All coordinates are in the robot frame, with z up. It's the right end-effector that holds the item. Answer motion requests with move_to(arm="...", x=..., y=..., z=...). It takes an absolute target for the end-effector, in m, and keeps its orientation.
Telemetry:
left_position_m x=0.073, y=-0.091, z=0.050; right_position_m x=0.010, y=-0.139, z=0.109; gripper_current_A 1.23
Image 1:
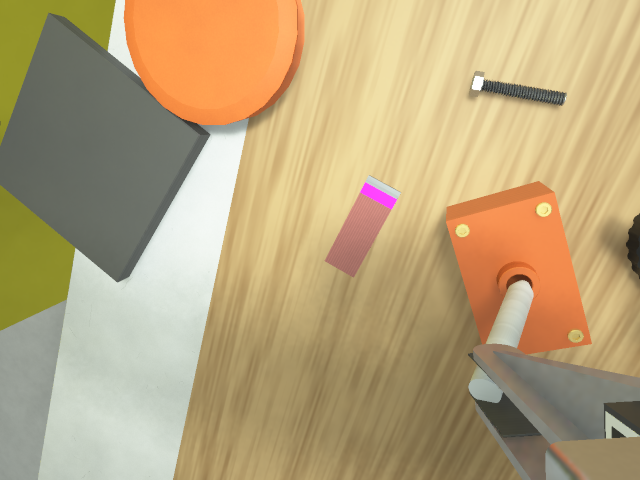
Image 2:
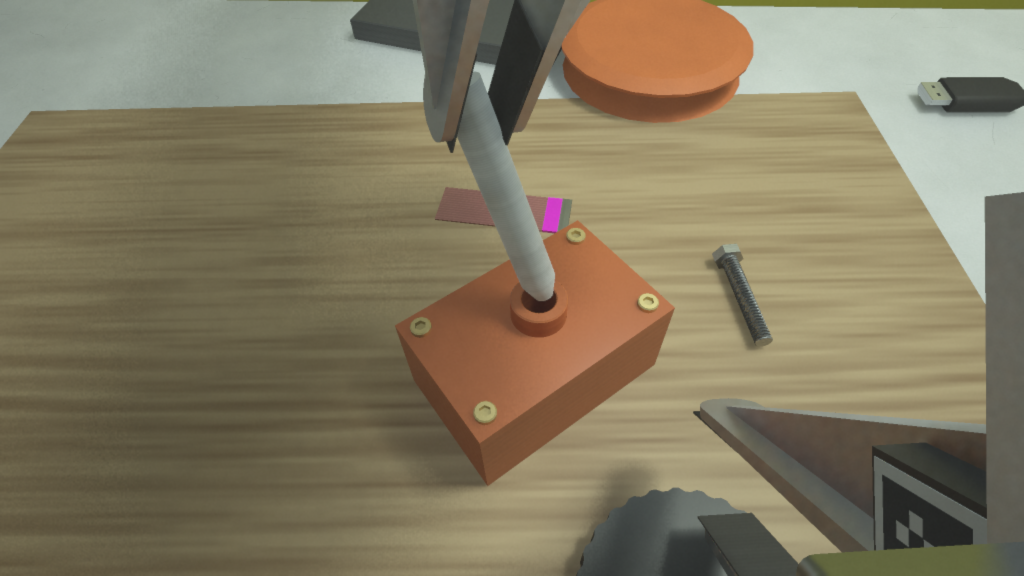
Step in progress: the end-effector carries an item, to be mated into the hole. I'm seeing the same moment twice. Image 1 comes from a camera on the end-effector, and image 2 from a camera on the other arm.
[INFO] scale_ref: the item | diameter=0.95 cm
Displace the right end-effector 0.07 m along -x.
move_to(arm="right", x=-0.060, y=-0.139, z=0.109)
